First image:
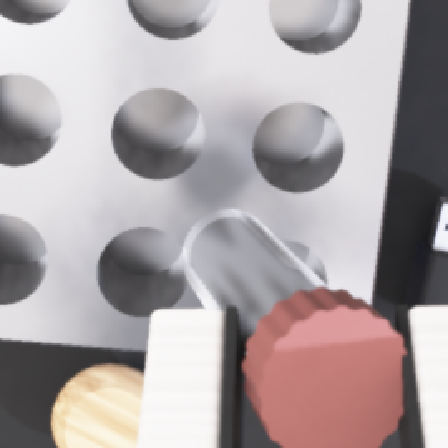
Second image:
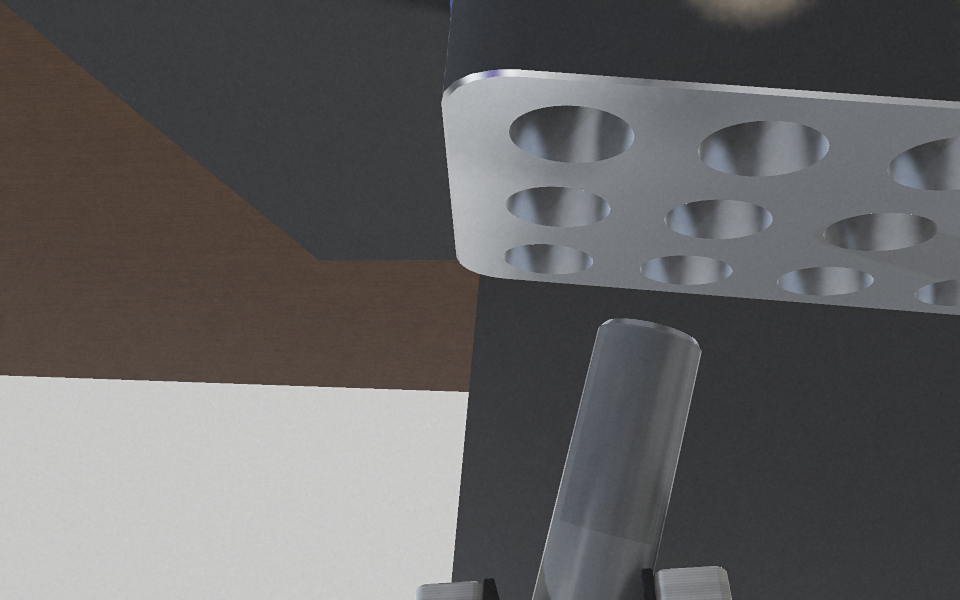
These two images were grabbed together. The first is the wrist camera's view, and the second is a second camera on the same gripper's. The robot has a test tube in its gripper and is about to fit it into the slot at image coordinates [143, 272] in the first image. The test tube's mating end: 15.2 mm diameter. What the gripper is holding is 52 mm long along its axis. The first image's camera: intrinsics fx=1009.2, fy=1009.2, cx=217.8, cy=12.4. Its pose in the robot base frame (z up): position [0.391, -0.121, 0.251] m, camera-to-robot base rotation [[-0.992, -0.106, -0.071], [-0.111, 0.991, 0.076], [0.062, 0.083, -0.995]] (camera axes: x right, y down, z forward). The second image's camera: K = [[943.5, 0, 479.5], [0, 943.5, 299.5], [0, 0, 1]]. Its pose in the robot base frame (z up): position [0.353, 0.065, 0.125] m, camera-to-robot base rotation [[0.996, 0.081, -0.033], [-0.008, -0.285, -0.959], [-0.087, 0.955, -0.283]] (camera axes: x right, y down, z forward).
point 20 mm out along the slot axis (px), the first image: (141, 312)

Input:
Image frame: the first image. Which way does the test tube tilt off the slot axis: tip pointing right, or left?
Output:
left

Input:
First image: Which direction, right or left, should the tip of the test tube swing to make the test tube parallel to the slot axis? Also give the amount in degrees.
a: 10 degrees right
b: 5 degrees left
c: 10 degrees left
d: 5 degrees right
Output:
a
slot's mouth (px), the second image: (762, 150)
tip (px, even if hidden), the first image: (225, 252)
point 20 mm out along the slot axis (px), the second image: (762, 286)
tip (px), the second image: (650, 334)

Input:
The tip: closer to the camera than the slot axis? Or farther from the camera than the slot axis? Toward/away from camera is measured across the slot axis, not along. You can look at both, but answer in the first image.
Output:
closer

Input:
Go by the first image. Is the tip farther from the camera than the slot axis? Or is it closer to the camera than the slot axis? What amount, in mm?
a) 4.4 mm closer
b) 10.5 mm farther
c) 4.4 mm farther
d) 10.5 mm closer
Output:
d
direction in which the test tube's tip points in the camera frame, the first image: [-0.24, -0.07, 0.97]
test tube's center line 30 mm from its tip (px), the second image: (603, 538)
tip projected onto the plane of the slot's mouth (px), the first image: (216, 211)
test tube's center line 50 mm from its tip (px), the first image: (330, 378)
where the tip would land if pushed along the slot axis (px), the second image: (656, 181)
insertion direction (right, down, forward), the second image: [0.09, -0.96, 0.28]
